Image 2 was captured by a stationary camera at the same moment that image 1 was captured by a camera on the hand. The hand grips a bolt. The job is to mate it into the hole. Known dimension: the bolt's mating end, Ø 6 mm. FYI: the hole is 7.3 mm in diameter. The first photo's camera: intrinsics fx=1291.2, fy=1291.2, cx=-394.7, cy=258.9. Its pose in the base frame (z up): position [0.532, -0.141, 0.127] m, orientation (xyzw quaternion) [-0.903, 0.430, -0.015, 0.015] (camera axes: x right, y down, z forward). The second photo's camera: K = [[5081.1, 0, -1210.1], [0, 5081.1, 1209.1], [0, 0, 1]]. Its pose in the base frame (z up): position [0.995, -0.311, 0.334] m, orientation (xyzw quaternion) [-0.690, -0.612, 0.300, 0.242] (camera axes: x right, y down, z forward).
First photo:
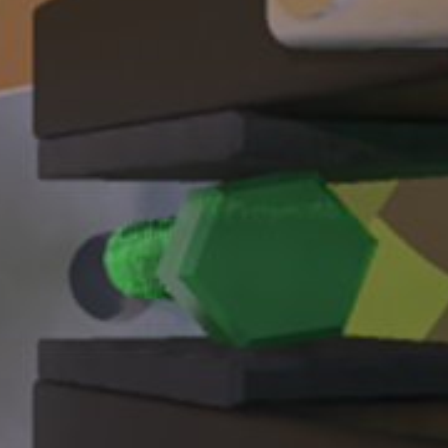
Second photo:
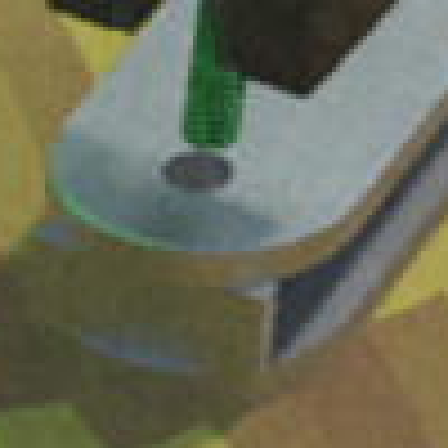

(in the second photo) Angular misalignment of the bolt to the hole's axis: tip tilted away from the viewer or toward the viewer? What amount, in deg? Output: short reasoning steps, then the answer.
Tip at (209, 138)
10 mm back along its center line: (222, 47)
If it were straight, that would be at (216, 54)
The difference has a component of 7.8 px away from the viewer
At about 5.55 px/mm, that's 7.8 / 5.55 = 1.4 mm
Its tail end leans asin(1.4 / 10) = 8° that way, so its tip points toward the viewer
=> toward, 8 deg

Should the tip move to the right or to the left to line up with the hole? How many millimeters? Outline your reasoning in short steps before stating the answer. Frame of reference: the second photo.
Tip at (209, 138), hole at (198, 171)
Gap along the axis ≈ 4.6 mm
Pushed straight in, it lands at (205, 176)
Its miss has a component of 8.1 px to the right
Scale that way ≈ 10.1 px/mm
Offset = 8.1 / 10.1 = 0.8 mm
=> left, 0.8 mm

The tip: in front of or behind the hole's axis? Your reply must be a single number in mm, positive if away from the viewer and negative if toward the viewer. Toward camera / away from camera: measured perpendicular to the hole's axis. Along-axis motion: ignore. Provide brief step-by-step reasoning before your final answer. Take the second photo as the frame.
The second photo: tip at (209, 138), hole at (198, 171)
The first photo: tip at (144, 259), hole at (114, 277)
Let g be the gap along the axis, d the offset away from the second photo's camera, and s the offset to the right in the second photo
s ≈ 0.8 mm
In the second photo it looks 3.2 mm out along the axis: 0.83 g + 0.56 d = 3.2
In the first photo it looks 2.2 mm out along the axis: 0.38 g - 0.81 d - 0.45 s = 2.2
Solving: g = 4.5 mm, d = -1.0 mm
=> -1.0

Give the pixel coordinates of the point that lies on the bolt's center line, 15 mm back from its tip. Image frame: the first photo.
(211, 259)

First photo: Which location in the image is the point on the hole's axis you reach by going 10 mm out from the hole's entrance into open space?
(171, 273)

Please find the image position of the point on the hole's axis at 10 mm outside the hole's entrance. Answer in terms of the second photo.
(205, 87)

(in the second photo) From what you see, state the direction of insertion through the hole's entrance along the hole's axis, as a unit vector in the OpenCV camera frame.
[0.12, 0.70, 0.70]

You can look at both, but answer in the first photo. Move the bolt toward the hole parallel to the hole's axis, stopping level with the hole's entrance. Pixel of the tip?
(119, 261)

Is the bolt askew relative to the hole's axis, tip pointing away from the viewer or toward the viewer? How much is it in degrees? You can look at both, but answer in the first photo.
away, 8 deg

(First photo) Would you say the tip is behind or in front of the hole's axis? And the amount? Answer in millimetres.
behind, 0.5 mm
